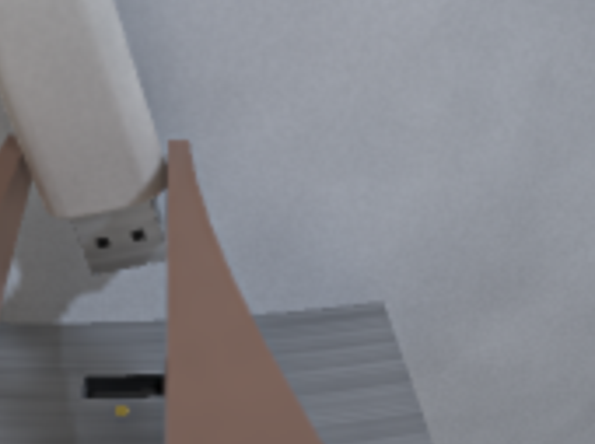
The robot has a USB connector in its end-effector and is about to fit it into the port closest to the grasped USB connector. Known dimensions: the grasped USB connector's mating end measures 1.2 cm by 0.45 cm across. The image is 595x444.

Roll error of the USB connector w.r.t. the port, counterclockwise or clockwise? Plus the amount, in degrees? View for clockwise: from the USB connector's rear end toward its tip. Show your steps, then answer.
Across its tip, its midline runs from (93, 267) to (172, 251)
Matched to the port, that would run from (93, 267) to (172, 251)
So it's rolled about 0°
Final answer: 0°

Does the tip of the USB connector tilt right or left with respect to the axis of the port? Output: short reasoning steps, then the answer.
Tip at (132, 260)
30 mm back along its center line: (67, 83)
If it were straight, that would be at (114, 76)
The difference has a component of 46.7 px left
At about 7.59 px/mm, that's 46.7 / 7.59 = 6.2 mm
Its rear end leans asin(6.2 / 30) = 12° that way, so its tip points right
Final answer: right

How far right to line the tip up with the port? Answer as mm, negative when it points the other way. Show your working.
Tip at (132, 260), port at (123, 386)
Gap along the axis ≈ 20.8 mm
Pushed straight in, it lands at (143, 359)
Its miss has a component of 23.1 px right
Scale that way ≈ 6.36 px/mm
Offset = 23.1 / 6.36 = 3.6 mm
Final answer: -3.6

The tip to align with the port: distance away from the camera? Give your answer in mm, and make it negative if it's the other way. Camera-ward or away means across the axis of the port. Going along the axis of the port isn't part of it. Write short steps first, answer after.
Tip at (132, 260), port at (123, 386)
Gap along the axis ≈ 20.8 mm
Pushed straight in, it lands at (143, 359)
Its miss has a component of 25.3 px away from the camera
Scale that way ≈ 4.26 px/mm
Offset = 25.3 / 4.26 = 5.9 mm
Final answer: -5.9
